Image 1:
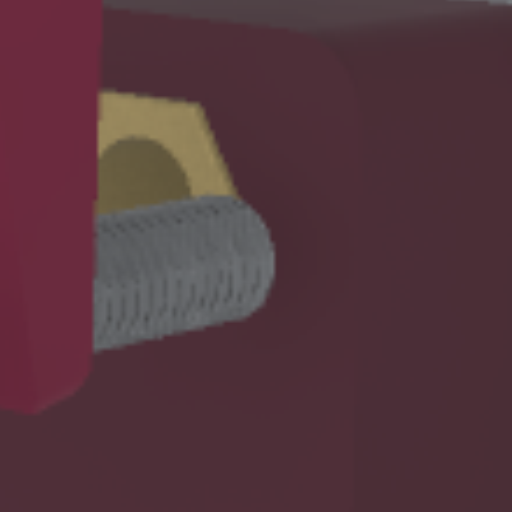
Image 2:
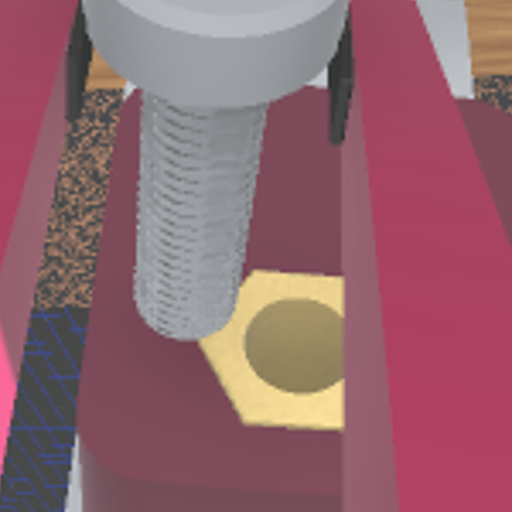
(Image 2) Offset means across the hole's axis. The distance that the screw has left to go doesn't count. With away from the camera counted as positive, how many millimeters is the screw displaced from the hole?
2 mm
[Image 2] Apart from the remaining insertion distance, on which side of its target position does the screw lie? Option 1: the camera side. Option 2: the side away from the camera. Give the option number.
2
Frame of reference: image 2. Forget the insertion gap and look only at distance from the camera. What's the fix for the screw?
Move it toward the camera.
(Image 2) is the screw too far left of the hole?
yes
